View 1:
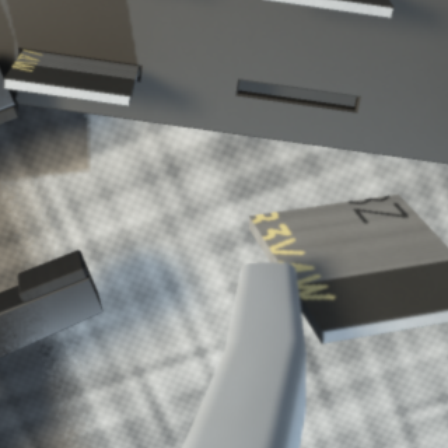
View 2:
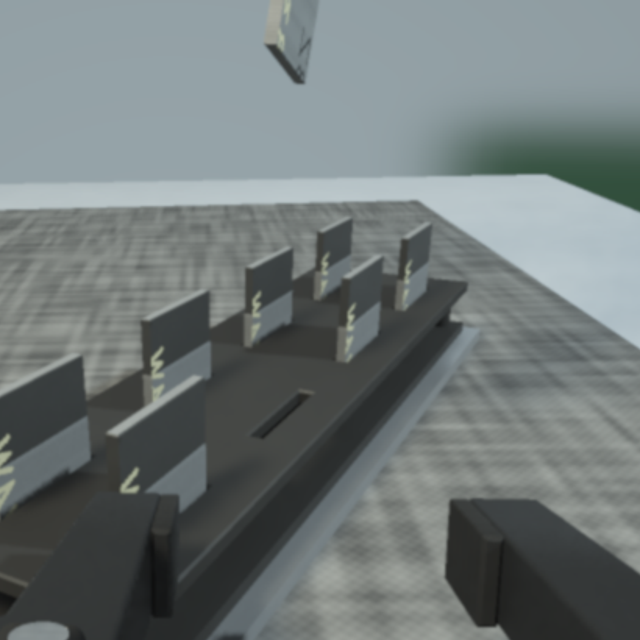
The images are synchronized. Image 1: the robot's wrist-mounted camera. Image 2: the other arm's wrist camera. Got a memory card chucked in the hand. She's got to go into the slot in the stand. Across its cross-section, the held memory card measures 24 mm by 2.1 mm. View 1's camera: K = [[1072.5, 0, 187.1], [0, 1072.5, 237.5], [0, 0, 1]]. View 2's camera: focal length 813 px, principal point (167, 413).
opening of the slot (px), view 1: (298, 96)
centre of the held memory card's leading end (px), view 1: (324, 210)
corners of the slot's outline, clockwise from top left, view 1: (240, 81), (358, 97), (355, 110), (237, 94)
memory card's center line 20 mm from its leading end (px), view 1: (375, 275)
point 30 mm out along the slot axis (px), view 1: (308, 145)
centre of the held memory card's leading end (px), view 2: (285, 66)
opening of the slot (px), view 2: (282, 412)
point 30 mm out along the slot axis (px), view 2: (286, 261)
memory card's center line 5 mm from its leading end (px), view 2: (291, 34)
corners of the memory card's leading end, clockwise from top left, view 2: (263, 44), (276, 45), (305, 84), (293, 83)
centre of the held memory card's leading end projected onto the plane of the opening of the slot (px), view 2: (276, 411)
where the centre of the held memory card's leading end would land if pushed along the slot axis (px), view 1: (299, 90)

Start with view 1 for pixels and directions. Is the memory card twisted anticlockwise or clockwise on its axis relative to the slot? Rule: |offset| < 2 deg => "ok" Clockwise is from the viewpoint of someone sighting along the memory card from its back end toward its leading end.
anticlockwise

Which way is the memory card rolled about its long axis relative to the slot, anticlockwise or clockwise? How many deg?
10 deg anticlockwise

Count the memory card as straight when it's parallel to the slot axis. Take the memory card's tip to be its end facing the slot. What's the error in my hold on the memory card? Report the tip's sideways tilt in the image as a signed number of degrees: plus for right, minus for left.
-14°

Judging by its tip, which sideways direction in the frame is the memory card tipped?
Left

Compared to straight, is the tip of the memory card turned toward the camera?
Yes

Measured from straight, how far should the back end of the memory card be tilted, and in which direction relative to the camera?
8°, toward the camera

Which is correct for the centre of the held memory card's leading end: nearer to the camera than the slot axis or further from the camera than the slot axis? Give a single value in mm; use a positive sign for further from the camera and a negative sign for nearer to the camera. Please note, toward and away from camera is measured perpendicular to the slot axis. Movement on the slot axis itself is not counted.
-1.1

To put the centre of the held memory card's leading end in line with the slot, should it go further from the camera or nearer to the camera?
further

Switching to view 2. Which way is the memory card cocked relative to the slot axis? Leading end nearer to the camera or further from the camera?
nearer

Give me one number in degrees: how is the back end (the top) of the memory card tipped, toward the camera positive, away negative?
-14°
